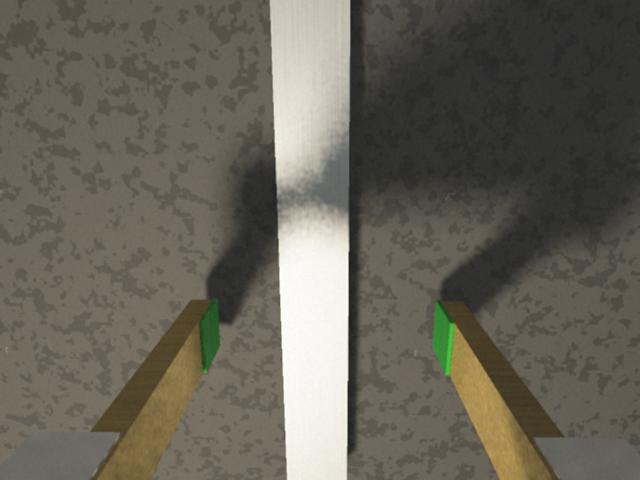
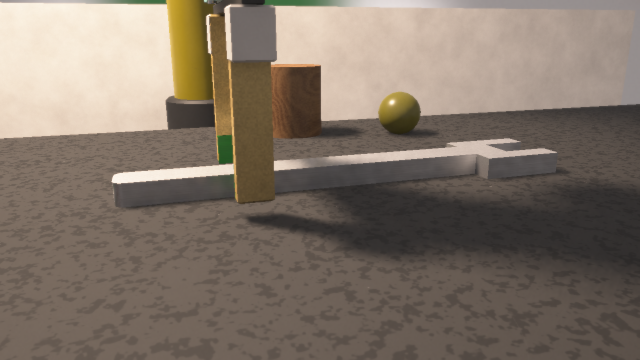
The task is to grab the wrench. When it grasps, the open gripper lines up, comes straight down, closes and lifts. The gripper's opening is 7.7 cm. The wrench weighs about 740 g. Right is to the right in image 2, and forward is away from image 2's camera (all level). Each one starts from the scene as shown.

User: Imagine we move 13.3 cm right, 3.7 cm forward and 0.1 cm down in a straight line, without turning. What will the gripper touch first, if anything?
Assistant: Nothing

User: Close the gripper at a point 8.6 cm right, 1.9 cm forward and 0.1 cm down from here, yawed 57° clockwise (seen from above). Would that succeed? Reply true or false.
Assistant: false

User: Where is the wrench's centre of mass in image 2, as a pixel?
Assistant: [367, 168]

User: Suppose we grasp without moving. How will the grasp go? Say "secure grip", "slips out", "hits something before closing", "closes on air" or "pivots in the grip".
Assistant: pivots in the grip
